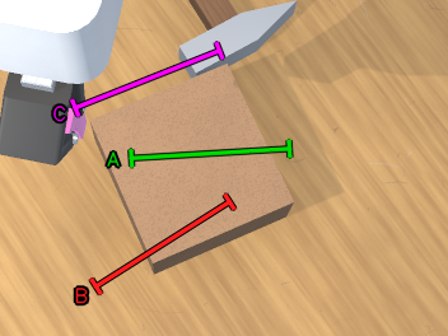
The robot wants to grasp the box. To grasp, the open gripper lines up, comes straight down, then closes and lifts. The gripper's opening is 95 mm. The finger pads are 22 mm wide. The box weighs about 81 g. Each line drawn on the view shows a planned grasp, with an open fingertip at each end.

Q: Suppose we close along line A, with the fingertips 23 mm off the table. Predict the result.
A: A finger hits the box on the way in.
